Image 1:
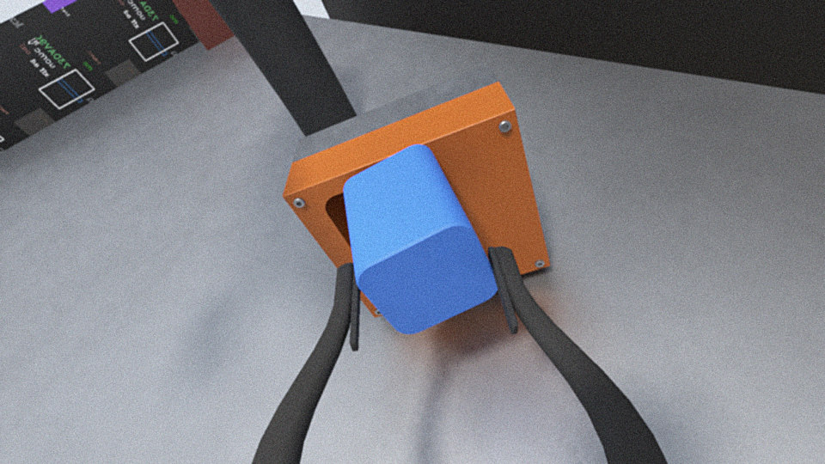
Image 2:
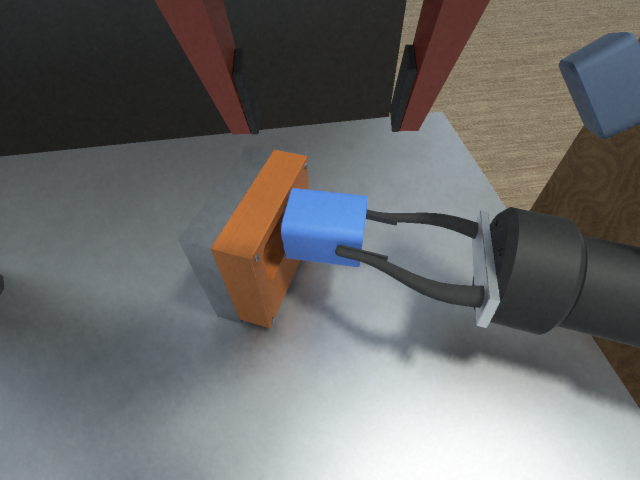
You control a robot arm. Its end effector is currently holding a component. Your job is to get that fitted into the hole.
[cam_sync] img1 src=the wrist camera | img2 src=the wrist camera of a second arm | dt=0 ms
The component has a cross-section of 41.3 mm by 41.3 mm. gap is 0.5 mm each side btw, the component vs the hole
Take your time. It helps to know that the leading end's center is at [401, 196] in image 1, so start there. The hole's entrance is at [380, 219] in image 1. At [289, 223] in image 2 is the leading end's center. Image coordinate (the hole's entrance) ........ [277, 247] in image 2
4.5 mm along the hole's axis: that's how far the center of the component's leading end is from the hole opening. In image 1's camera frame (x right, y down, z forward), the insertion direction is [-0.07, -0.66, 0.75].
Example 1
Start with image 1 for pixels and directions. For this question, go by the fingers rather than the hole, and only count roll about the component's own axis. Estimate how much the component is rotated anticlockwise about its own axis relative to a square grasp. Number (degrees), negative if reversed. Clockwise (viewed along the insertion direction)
+20

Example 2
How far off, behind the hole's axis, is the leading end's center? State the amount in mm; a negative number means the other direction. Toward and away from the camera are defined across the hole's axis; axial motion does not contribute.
-16.1

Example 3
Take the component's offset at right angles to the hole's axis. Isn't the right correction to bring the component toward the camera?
No

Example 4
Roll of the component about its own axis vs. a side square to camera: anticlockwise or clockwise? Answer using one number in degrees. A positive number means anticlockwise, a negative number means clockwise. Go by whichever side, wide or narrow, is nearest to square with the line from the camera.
+10

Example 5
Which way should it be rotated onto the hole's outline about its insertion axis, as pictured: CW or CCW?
CW

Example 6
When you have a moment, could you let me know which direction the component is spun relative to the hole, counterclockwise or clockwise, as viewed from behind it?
Counterclockwise

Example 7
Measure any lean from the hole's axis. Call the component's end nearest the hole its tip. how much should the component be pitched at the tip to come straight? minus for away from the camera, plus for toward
+3°

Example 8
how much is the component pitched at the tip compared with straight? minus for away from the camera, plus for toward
-3°

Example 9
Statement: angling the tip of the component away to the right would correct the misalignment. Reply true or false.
true

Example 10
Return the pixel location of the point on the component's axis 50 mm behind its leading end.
[428, 274]

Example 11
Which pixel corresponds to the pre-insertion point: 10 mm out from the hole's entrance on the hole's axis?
[380, 233]

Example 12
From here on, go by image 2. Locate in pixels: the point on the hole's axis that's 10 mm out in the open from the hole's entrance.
[289, 250]

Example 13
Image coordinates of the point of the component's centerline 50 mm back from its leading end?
[356, 231]

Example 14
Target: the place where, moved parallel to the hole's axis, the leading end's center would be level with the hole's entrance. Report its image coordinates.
[283, 222]

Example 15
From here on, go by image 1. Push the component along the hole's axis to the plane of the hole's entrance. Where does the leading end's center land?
[401, 191]
